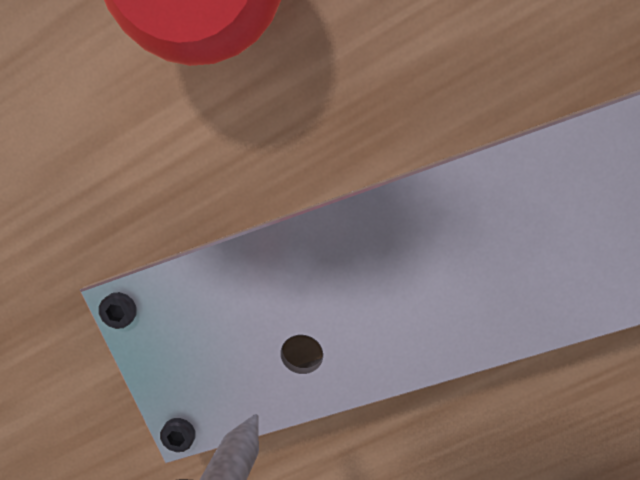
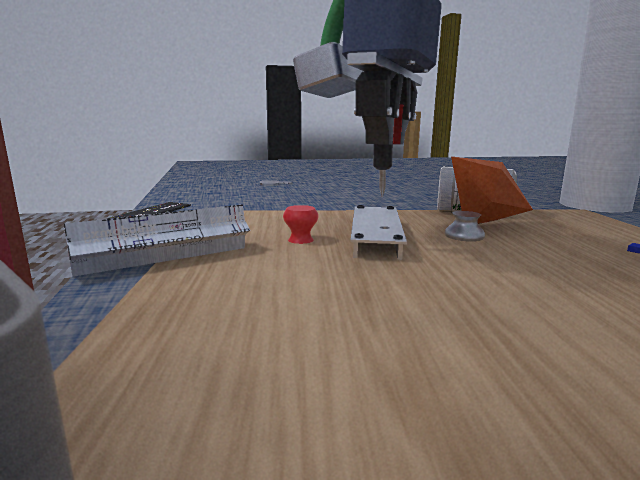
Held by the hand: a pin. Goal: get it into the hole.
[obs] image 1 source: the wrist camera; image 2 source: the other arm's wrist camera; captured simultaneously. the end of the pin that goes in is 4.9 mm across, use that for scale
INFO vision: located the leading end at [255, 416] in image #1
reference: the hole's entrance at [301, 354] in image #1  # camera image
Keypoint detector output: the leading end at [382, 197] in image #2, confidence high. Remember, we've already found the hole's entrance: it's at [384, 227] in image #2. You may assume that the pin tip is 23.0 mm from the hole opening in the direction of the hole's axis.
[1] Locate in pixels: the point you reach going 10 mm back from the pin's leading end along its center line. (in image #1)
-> [233, 460]
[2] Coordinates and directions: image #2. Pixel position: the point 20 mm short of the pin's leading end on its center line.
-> [382, 169]
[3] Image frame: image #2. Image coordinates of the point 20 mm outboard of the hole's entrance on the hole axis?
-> [386, 200]
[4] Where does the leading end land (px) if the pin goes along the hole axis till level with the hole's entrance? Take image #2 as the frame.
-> [380, 228]
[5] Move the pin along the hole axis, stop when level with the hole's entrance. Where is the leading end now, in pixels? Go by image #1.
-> [279, 343]
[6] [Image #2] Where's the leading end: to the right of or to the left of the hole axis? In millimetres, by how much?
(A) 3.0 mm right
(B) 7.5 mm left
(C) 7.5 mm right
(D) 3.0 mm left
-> D
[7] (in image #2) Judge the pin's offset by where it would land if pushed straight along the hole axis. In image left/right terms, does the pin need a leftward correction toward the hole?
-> No
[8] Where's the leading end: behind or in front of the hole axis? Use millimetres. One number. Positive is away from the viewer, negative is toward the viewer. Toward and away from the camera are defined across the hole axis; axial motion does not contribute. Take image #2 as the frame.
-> -3.1
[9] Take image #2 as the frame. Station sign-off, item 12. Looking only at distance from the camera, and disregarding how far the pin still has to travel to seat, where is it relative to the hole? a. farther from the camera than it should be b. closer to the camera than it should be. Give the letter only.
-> b
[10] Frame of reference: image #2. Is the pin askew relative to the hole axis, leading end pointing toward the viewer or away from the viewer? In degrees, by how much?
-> 5 degrees away
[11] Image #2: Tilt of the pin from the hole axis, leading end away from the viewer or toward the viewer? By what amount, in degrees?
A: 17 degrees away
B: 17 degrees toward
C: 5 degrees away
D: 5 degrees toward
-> C
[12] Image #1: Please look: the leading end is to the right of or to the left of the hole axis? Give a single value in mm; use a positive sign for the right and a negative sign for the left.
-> -4.2
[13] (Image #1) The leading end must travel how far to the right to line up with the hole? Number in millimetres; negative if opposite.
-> 4.2
